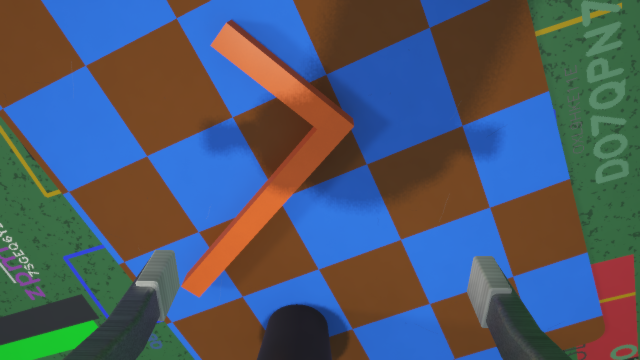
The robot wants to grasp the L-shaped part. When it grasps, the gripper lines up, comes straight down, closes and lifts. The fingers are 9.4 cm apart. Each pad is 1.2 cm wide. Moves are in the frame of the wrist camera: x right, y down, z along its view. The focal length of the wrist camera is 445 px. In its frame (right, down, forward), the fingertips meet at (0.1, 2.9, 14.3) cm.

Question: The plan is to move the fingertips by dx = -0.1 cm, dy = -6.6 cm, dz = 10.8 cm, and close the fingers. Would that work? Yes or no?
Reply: Yes
